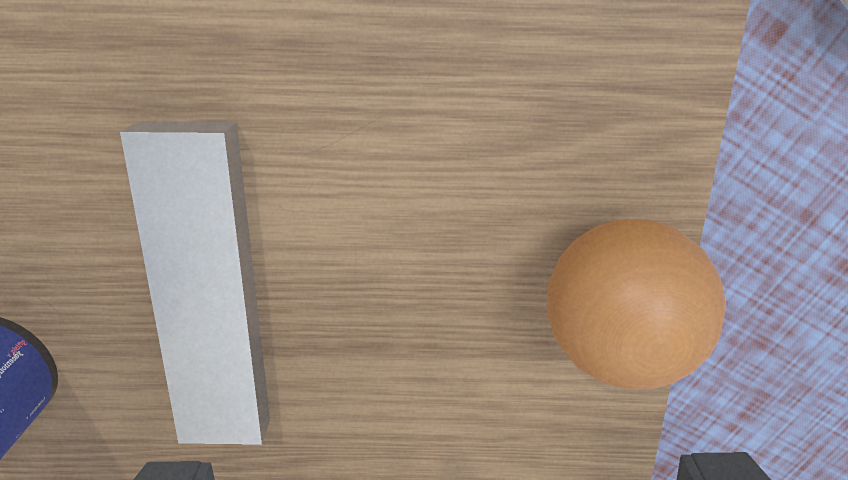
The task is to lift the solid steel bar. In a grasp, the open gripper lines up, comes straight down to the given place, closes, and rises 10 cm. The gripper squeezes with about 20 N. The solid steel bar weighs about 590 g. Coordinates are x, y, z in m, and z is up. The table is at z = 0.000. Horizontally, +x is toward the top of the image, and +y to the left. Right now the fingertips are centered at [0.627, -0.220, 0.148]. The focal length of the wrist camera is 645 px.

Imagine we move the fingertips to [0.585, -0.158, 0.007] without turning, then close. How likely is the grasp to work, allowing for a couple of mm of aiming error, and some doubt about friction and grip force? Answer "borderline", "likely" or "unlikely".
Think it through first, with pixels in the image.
Open fingertips: [182, 295] and [375, 291]
Their height above the table: 0.007 m
Way in: a finger hits the solid steel bar at [173, 315].
Answer: unlikely

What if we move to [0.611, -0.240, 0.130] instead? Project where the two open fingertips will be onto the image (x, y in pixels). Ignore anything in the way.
[349, 475] and [729, 469]

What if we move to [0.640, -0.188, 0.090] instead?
[151, 260] and [469, 253]

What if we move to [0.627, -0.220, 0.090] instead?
[287, 307] and [595, 301]

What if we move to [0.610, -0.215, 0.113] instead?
[250, 423] and [588, 417]

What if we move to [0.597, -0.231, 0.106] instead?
[328, 448] and [642, 442]

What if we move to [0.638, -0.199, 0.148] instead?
[80, 429] and [557, 421]
